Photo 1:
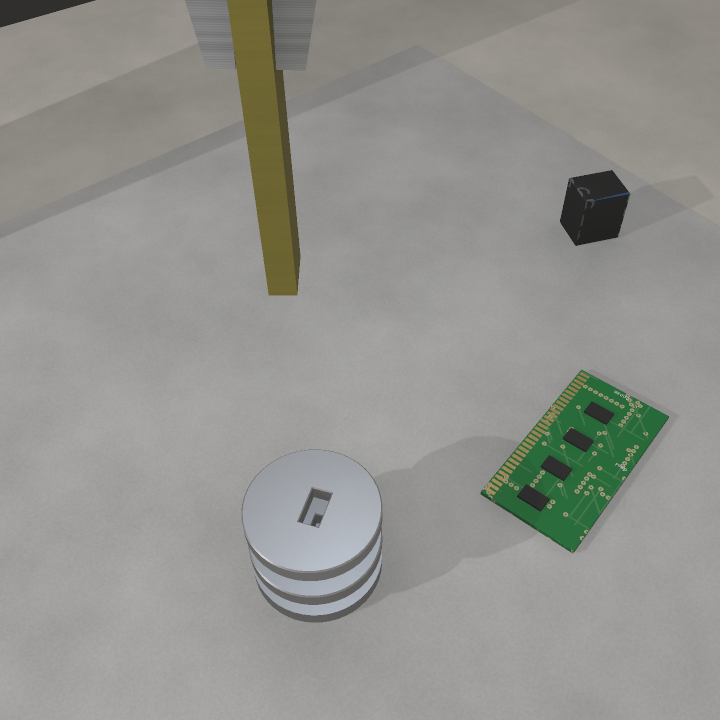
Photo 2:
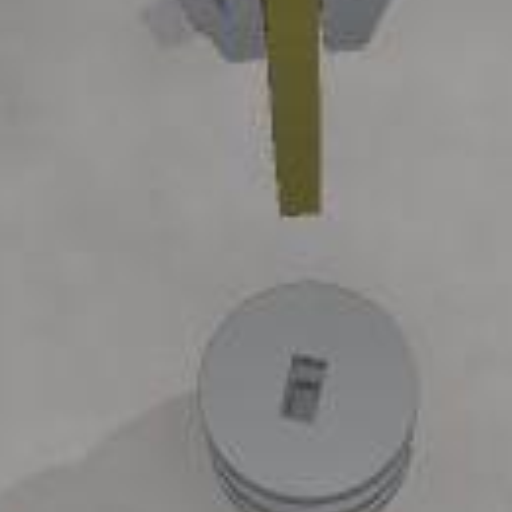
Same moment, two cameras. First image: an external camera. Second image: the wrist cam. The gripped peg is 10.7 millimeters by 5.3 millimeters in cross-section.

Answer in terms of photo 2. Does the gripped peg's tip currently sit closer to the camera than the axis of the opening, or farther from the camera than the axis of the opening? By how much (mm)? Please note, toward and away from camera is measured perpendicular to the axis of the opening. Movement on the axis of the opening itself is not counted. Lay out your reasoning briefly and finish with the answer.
Photo 2: tip at x=297, y=179, opening at x=303, y=388
Photo 1: tip at x=285, y=278, opening at x=315, y=506
Let g be the gap along the axis, d the offset away from photo 2's camera, and s the offset to the right in photo 2
s ≈ 0.5 mm
In photo 2 it looks 26.5 mm out along the axis: 0.28 g + 0.96 d = 26.5
In photo 1 it looks 43.3 mm out along the axis: 0.51 g - 0.84 d + 0.16 s = 43.3
Solving: g = 88.0 mm, d = 2.0 mm
Answer: 2.0 mm farther

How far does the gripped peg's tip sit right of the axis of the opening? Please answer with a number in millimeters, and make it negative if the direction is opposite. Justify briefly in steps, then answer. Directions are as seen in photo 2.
Tip at x=297, y=179, opening at x=303, y=388
Gap along the axis ≈ 87.4 mm
Pushed straight in, it lands at x=305, y=377
Its miss has a component of 3.1 px right
Scale that way ≈ 5.78 px/mm
Offset = 3.1 / 5.78 = 0.5 mm
Answer: 0.5

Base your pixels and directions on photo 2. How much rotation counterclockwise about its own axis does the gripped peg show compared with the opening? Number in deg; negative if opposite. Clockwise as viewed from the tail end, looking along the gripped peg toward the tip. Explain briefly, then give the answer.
Across its tip, its midline runs from x=281, y=180 to x=312, y=177
Matched to the opening, that would run from x=281, y=176 to x=312, y=182
So it's rolled about 18° counterclockwise
Answer: 18
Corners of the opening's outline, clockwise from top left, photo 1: x=312, y=487, x=331, y=492, x=318, y=526, x=298, y=521
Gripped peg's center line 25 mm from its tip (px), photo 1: x=272, y=169
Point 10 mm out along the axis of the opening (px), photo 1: x=313, y=487
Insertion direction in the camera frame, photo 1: [0.02, 0.65, 0.76]
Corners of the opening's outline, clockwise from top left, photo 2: x=293, y=354, x=325, y=361, x=312, y=422, x=280, y=415
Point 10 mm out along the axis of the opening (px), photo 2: x=302, y=370
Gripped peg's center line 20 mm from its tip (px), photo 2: x=294, y=113
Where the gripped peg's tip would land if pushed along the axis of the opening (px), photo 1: x=312, y=512
